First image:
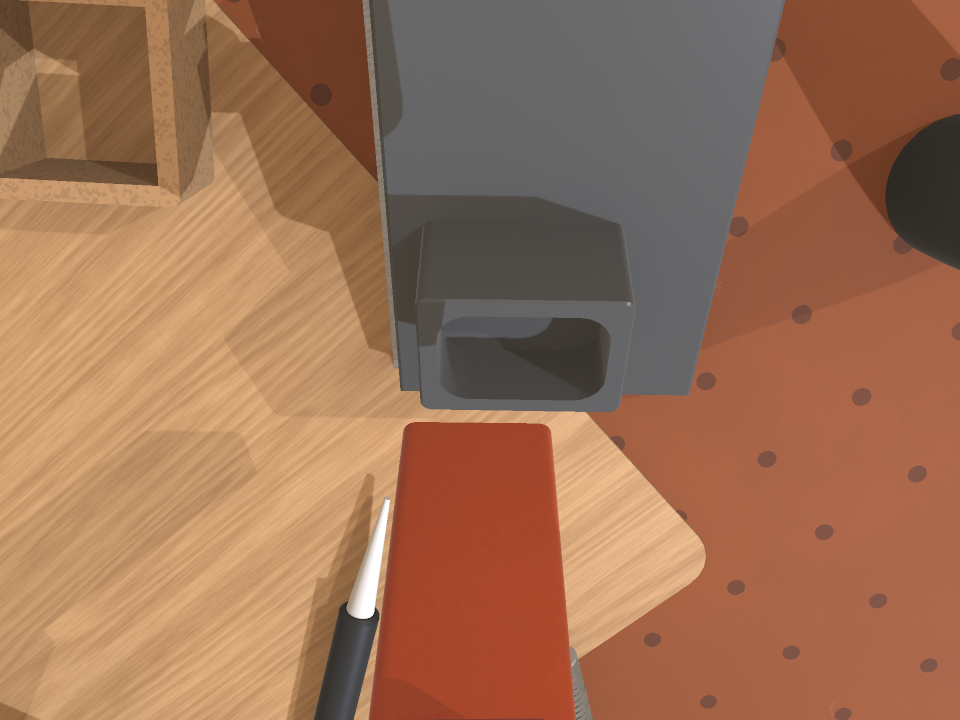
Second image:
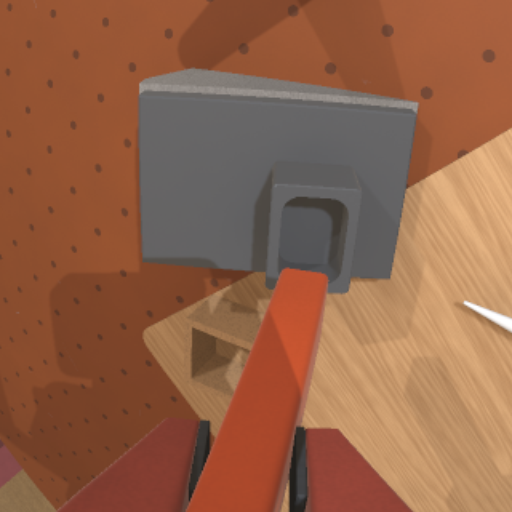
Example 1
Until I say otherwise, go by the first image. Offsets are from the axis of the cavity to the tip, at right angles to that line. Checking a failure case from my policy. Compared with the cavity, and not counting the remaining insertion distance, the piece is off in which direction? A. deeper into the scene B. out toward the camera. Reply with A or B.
B
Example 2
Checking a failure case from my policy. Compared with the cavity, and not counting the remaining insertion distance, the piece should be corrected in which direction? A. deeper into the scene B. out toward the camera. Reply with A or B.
A
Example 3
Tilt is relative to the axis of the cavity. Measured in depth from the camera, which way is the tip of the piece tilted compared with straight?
Away from the camera
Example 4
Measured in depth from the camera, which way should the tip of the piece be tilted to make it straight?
Toward the camera
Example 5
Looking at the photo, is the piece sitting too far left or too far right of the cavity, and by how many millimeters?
Too far left, 7.1 mm
